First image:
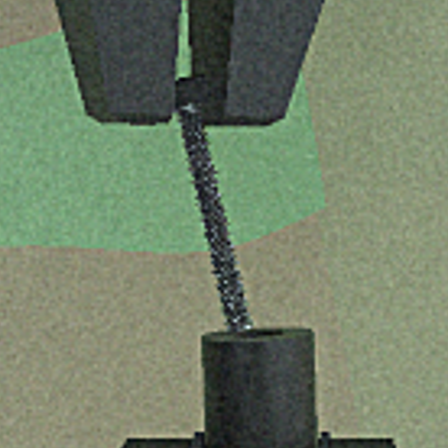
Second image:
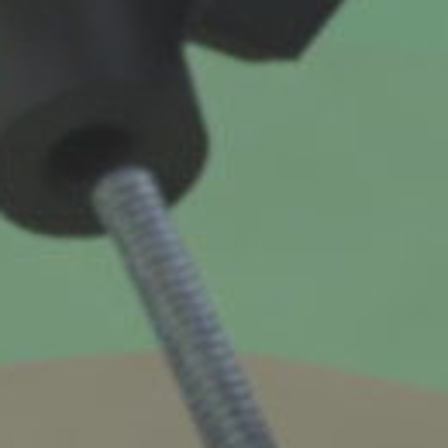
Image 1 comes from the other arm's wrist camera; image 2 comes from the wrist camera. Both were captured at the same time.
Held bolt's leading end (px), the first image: (240, 329)
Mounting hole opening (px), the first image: (257, 333)
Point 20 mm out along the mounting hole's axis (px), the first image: (249, 125)
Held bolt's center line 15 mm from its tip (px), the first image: (204, 177)
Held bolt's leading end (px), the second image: (122, 186)
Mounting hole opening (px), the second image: (96, 164)
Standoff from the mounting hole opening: 0.4 mm
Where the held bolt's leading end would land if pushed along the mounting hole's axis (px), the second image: (120, 180)
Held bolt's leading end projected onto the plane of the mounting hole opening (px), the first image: (240, 333)
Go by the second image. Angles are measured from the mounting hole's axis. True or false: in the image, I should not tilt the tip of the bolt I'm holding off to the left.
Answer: True
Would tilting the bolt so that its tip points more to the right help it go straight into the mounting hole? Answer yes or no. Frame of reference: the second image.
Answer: yes
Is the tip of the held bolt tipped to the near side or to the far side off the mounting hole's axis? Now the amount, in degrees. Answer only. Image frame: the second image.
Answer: 7 degrees to the near side
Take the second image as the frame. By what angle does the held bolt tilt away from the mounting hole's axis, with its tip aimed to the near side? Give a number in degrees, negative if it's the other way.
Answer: +7
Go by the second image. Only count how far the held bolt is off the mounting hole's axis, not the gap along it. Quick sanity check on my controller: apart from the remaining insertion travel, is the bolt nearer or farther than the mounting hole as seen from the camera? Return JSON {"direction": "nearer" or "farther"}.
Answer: {"direction": "farther"}
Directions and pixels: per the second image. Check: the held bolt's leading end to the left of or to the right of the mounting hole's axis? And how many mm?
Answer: 0.9 mm right
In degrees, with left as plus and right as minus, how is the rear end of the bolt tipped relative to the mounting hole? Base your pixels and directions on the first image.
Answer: +11°
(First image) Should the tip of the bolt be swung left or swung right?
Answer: It should be swung left.
